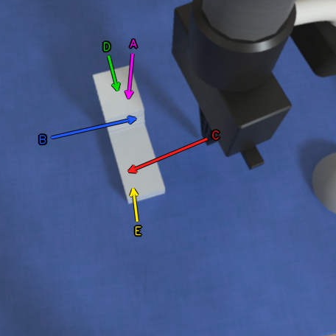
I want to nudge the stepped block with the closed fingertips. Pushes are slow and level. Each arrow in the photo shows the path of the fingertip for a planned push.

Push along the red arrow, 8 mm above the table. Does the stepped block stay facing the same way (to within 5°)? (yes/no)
no
